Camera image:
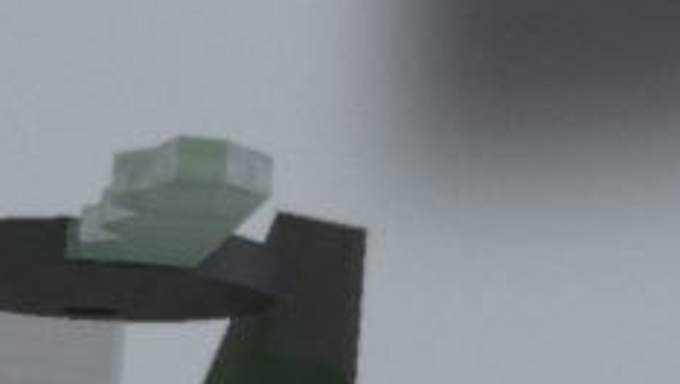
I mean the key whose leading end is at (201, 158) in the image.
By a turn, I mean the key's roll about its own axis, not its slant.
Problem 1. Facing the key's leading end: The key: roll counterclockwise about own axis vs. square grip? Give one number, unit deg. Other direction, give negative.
8
